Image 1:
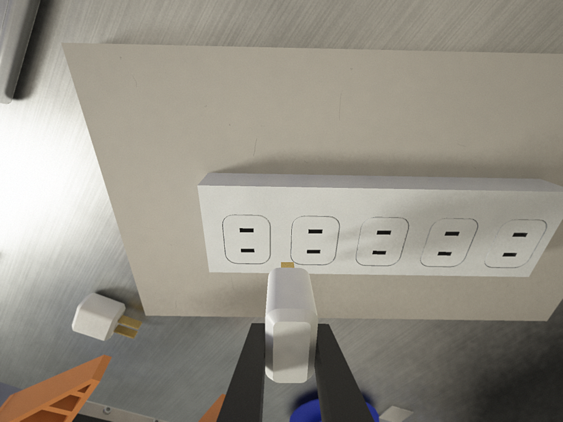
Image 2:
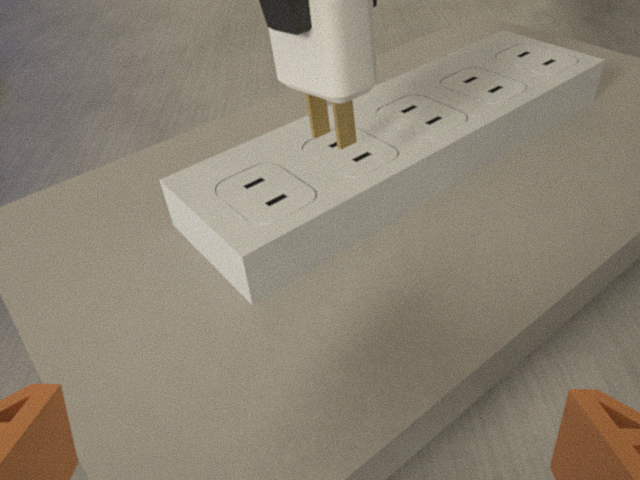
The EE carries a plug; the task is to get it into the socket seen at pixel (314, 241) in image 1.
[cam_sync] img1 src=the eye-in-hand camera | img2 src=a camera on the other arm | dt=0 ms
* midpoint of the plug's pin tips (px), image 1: [287, 274]
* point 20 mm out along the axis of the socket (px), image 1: [319, 265]
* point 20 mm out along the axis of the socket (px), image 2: [347, 96]
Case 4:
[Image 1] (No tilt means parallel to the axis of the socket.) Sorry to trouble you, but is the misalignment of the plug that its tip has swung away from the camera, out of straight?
Yes
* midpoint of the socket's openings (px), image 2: [349, 149]
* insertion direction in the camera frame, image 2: [0.07, 0.76, 0.65]
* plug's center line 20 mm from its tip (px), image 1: [288, 301]
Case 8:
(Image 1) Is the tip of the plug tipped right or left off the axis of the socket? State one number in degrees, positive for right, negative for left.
-1
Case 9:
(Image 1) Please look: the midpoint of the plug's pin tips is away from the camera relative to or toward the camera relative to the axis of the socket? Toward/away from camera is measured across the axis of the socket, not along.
away
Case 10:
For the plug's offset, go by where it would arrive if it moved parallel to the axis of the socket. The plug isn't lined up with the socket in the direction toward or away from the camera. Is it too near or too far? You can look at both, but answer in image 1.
Too far
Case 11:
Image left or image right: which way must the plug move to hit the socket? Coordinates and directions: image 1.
Image right
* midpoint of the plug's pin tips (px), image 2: [334, 140]
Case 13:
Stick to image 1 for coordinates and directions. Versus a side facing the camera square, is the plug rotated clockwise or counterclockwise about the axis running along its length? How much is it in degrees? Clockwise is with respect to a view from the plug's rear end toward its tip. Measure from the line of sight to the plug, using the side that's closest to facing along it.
4° clockwise
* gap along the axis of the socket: 14.0 mm
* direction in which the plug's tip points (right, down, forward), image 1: [-0.01, -0.33, 0.94]
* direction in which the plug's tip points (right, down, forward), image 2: [0.13, 0.81, 0.57]
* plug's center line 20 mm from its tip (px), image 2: [325, 76]
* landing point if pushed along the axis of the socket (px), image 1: [286, 257]
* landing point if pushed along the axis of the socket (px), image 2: [336, 178]
